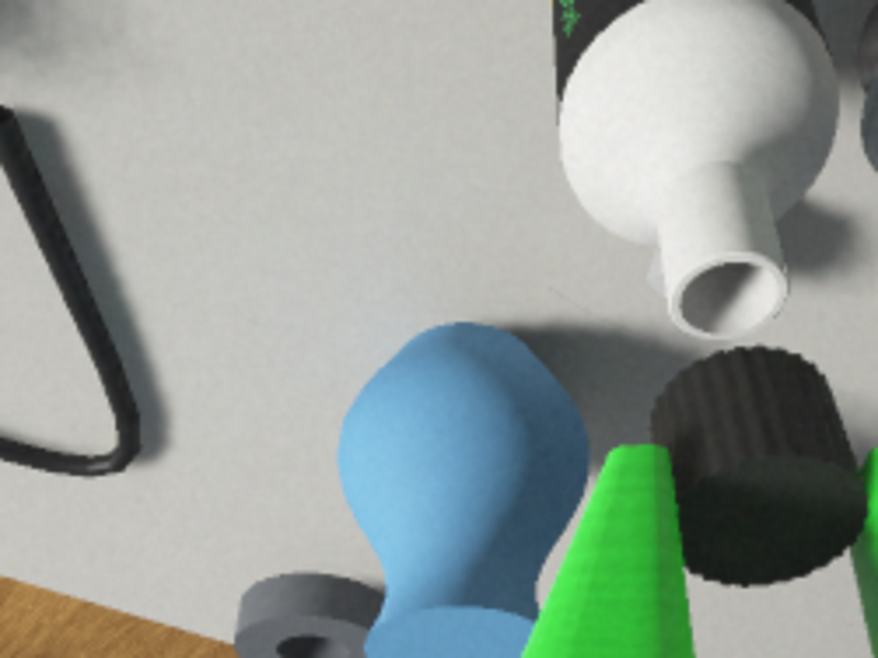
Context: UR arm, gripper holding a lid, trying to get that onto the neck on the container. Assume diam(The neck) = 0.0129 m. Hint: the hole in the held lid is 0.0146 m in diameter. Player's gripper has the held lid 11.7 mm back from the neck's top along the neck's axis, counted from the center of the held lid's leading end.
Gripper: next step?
Tilt the lid's rear end 2° left and 8° to the far side, pivoting on its leading end. Move the lid 1.1 mm right and 5.7 mm to the near side. Then push it straight on.
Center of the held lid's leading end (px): [740, 417]
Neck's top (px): [728, 299]
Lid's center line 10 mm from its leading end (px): [756, 485]
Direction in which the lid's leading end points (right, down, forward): [-0.02, -0.74, 0.67]
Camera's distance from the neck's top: 10.8 cm
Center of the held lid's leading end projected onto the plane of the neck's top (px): [725, 336]
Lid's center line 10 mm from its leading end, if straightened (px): [753, 494]
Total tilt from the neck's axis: 9°
